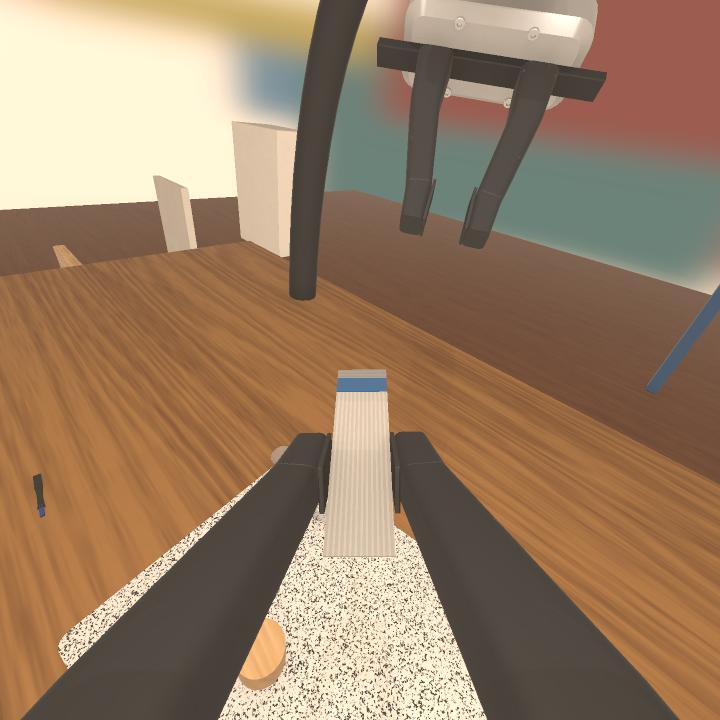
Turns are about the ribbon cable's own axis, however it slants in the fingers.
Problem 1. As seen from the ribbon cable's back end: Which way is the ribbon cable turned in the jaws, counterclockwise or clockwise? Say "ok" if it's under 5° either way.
ok
